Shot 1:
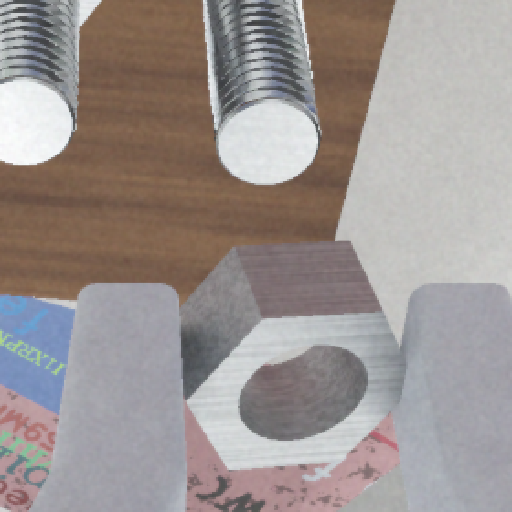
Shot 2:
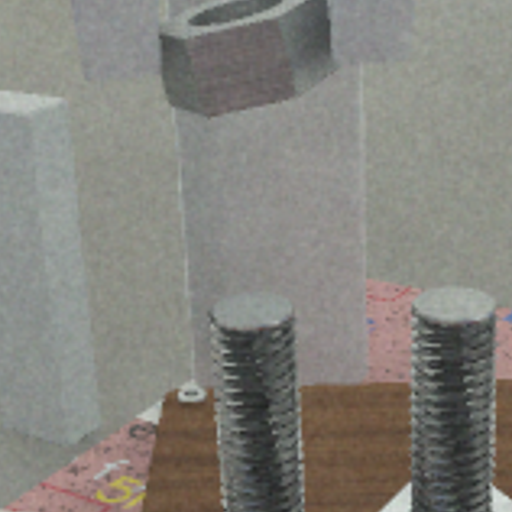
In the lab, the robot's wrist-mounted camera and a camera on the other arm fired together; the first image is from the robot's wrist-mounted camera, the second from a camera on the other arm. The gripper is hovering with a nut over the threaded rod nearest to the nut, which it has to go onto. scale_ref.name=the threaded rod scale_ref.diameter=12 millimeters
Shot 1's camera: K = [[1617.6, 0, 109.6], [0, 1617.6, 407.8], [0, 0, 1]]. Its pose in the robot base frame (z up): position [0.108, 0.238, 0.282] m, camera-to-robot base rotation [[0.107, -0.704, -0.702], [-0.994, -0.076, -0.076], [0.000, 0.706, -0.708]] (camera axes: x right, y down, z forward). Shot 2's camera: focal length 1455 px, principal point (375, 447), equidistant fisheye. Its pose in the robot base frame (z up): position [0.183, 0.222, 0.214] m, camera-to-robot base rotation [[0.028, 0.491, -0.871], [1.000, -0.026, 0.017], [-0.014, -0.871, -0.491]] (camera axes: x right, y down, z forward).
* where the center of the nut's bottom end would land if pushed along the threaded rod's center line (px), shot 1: (253, 129)
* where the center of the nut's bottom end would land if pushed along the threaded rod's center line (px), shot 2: (266, 313)
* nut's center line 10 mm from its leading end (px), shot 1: (302, 392)
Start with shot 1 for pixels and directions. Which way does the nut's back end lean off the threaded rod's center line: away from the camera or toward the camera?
away
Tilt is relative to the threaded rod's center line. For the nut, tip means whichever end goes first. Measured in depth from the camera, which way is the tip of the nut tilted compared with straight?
Toward the camera
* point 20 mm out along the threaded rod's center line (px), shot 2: (244, 166)
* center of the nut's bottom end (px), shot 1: (273, 319)
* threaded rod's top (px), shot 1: (268, 144)
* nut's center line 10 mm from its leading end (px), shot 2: (236, 11)
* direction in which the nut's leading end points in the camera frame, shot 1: [-0.20, -0.70, 0.68]
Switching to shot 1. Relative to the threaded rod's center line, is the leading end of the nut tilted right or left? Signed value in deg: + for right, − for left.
-11
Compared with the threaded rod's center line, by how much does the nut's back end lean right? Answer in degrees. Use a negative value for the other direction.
+11
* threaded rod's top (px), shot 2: (252, 308)
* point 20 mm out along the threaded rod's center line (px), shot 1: (281, 261)
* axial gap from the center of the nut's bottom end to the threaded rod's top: 31.0 mm
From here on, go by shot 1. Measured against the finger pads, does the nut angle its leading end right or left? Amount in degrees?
11 degrees left
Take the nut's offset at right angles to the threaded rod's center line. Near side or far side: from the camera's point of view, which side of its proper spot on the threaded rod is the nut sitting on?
Near side
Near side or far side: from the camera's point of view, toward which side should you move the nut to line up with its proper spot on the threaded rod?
Far side
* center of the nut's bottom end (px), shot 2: (255, 87)
